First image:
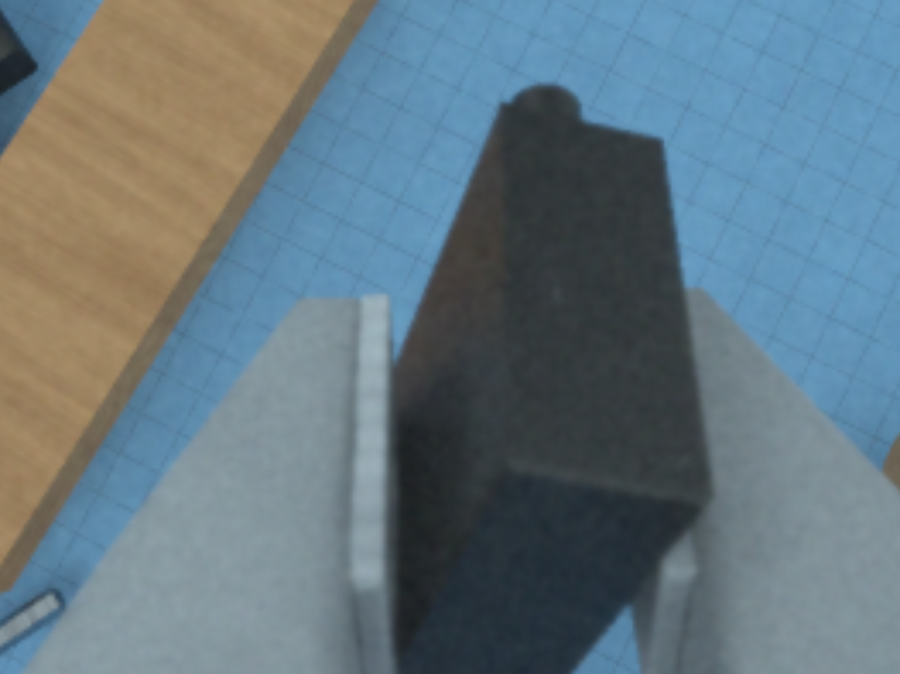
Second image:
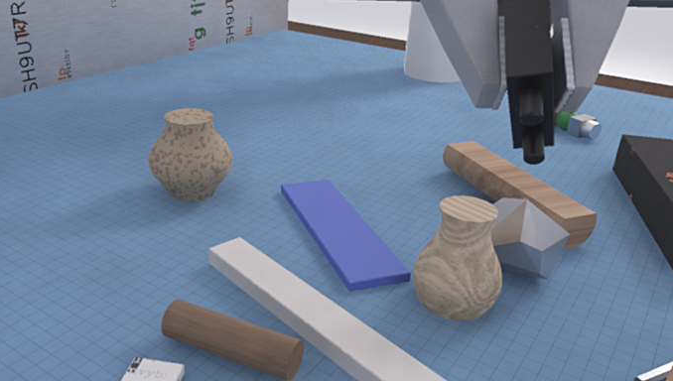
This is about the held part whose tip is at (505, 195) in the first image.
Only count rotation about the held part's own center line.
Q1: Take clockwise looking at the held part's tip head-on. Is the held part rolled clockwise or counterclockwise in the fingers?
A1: Counterclockwise

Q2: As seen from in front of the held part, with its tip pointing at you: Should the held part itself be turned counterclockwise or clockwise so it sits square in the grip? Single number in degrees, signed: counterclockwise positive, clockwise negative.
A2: -17

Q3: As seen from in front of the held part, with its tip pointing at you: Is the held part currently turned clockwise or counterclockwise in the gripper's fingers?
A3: Counterclockwise

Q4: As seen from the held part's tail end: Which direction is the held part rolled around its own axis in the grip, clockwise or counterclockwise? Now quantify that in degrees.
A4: Clockwise, 17°
